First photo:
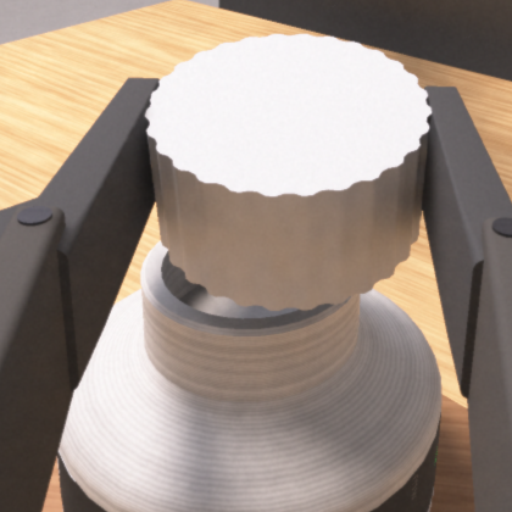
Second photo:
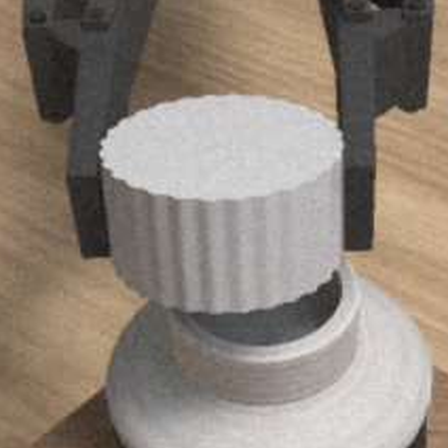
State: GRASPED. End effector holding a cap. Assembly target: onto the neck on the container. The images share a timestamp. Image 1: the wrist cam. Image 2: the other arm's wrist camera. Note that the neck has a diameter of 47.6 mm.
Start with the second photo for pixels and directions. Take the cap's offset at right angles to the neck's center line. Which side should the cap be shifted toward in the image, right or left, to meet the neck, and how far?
Right, 8.2 mm
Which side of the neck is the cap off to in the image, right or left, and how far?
Left, 8.2 mm
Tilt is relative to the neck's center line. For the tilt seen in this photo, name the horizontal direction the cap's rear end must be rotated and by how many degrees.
Left, 2°
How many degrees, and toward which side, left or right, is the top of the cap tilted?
2 degrees, right
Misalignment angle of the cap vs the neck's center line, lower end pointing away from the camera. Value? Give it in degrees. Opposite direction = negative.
-12
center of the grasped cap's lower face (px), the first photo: (291, 210)
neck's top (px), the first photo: (252, 262)
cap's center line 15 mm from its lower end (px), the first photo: (290, 154)
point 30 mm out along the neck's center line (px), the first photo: (252, 136)
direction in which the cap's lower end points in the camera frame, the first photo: [-0.02, 0.85, 0.52]
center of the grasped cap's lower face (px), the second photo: (227, 251)
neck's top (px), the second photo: (263, 289)
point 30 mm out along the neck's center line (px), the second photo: (258, 193)
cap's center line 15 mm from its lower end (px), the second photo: (224, 194)
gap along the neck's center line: 12.9 mm
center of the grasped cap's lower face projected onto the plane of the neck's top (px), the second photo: (230, 291)
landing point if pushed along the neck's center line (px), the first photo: (290, 262)
